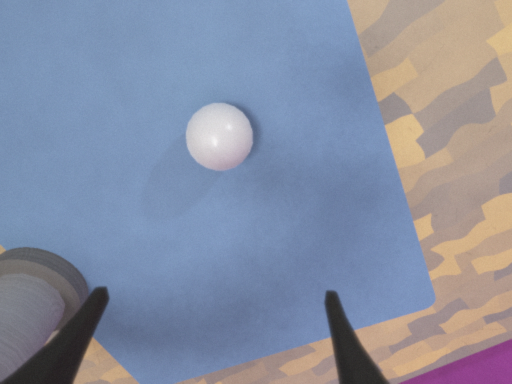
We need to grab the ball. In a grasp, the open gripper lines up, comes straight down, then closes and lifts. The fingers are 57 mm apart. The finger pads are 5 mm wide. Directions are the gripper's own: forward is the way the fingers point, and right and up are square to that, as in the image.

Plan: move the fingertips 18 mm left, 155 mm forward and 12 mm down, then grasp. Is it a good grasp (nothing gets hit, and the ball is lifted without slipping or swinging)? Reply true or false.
true

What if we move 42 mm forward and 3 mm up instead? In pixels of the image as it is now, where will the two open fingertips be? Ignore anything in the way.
[151, 201] and [306, 204]

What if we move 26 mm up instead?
[86, 206] and [337, 210]
